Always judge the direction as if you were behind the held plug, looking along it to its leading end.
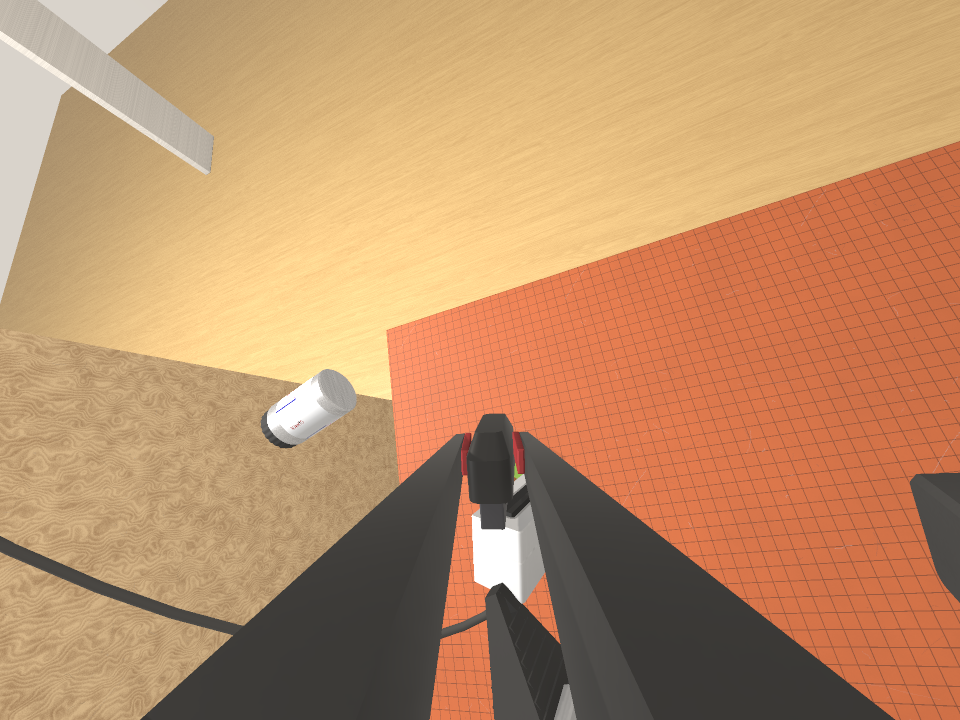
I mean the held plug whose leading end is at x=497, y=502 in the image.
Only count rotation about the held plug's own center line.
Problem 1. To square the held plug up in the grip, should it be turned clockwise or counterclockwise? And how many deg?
counterclockwise, 5.7°
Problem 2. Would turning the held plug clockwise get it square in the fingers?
no
